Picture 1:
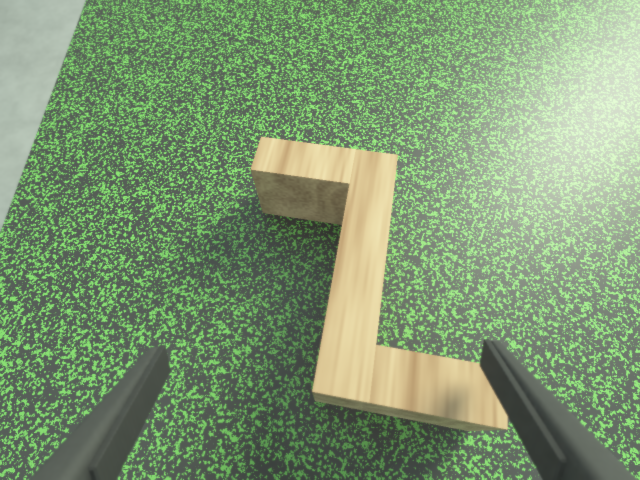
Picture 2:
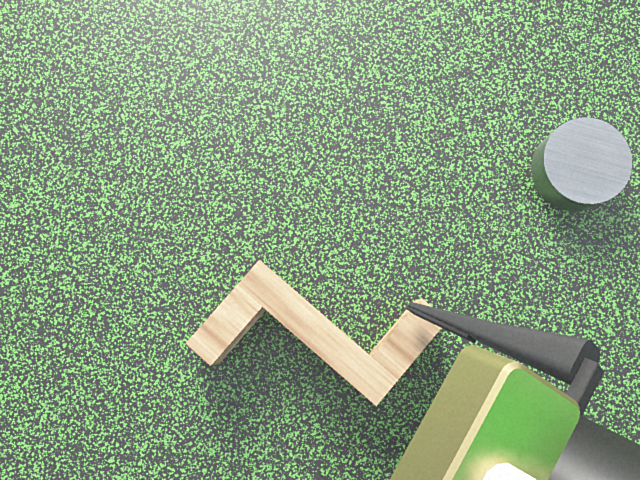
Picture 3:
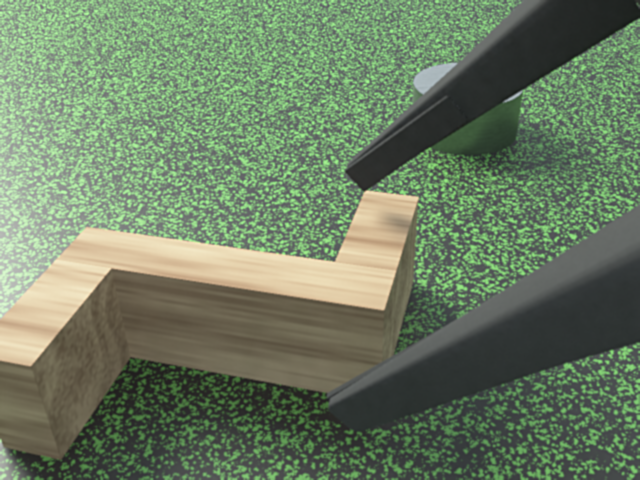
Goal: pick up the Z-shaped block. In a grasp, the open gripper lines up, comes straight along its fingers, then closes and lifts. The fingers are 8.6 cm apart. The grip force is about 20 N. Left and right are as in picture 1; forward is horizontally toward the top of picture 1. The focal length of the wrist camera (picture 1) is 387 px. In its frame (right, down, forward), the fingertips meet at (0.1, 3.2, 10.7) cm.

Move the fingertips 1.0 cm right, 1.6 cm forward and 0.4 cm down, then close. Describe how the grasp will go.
The fingers miss it, and close on air.

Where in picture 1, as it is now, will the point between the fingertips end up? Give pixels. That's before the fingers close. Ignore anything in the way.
(358, 304)

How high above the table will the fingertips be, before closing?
3.6 cm
